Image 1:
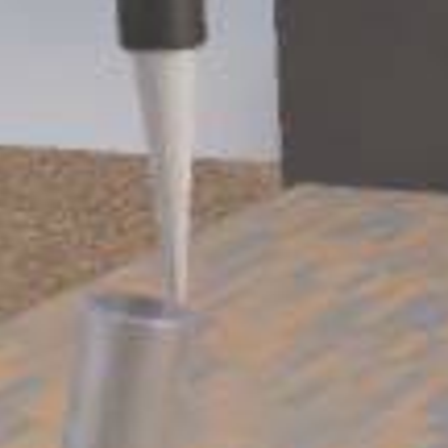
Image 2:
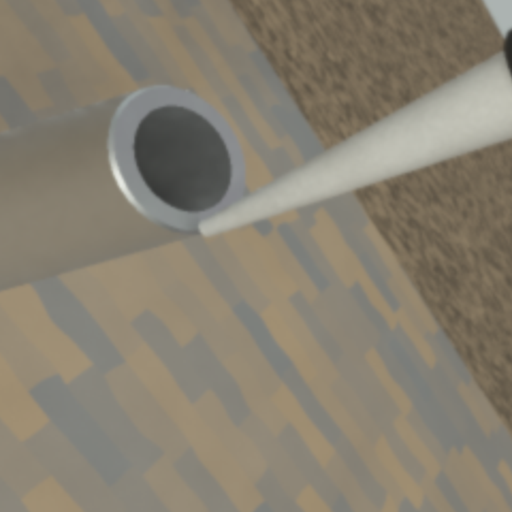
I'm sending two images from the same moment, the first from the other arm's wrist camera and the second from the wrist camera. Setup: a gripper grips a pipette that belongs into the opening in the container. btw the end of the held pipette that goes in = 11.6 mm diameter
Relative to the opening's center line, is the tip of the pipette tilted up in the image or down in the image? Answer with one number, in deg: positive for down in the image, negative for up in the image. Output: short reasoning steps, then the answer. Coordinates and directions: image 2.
Tip at (205, 228)
30 mm back along its center line: (416, 136)
If it were straight, that would be at (411, 170)
The difference has a component of 30.1 px up in the image
At about 7.73 px/mm, that's 30.1 / 7.73 = 3.9 mm
Its rear end leans asin(3.9 / 30) = 7° that way, so its tip points down in the image
So: 7
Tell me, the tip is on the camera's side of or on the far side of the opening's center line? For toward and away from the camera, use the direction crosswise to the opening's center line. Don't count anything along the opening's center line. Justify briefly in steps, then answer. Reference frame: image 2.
Image 2: tip at (205, 228), opening at (185, 158)
Image 1: tip at (178, 301), opening at (138, 306)
Let g be the gap along the axis, d the offset away from image 2's camera, and s the offset downward in image 2
s ≈ 9.6 mm
In image 2 it looks -1.1 mm out along the axis: 0.74 g + 0.67 d - 0.03 s = -1.1
In image 1 it looks 7.2 mm across the axis (right is positive): -0.78 d + 0.62 s = 7.2
Solving: g = 0.4 mm, d = -1.6 mm
So: Camera's side
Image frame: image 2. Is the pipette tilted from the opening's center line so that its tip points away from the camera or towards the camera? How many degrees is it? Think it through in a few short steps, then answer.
If it were straight, the pipette would be seen about 48° from end-on
It's seen about 57° from end-on
Its rear end leans 57 - 48 = 9° away from the camera, so its tip points towards the camera
So: Towards, 9°
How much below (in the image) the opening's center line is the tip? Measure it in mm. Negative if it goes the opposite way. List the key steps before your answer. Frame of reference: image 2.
Tip at (205, 228), opening at (185, 158)
Gap along the axis ≈ 0.4 mm
Pushed straight in, it lands at (203, 229)
Its miss has a component of 73.3 px down in the image
Scale that way ≈ 7.66 px/mm
Offset = 73.3 / 7.66 = 9.6 mm
So: 9.6
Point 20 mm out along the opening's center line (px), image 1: (154, 198)
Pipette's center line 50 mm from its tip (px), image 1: (161, 26)
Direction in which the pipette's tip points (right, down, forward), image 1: [0.05, 0.96, 0.28]
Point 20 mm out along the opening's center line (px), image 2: (320, 118)
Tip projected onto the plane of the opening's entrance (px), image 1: (178, 303)
